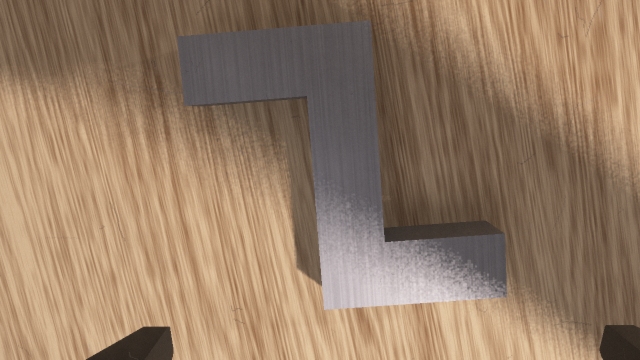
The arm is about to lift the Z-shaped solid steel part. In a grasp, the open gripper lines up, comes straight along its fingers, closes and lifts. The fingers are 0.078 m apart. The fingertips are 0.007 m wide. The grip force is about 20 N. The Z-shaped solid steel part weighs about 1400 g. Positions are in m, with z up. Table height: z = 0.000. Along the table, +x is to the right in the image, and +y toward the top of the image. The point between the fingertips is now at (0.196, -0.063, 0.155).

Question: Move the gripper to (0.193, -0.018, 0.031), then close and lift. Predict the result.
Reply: The fingers miss it, and close on air.
